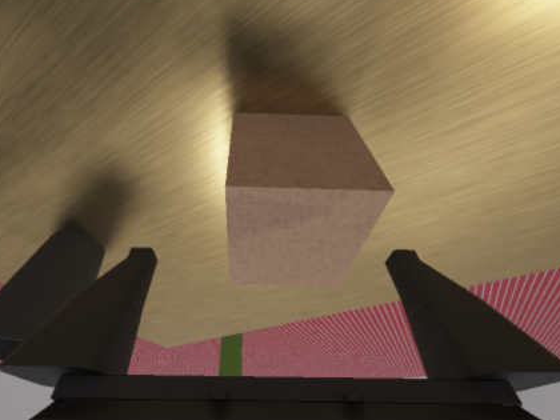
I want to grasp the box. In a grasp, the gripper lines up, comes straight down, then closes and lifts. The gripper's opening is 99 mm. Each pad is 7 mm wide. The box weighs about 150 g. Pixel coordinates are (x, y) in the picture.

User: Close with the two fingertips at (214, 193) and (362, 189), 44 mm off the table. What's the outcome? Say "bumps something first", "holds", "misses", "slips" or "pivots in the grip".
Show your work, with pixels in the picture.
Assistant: Way in: clear.
The fingers overlap it by 37 mm from their tips.
Width at the pads: 81 mm
Once gripped, the pads press on it head-on.
Weight: about 150 g
Center of mass: (287, 201), 13 mm horizontally from the middle of where it's gripped
The pads can hold that.
Answer: holds
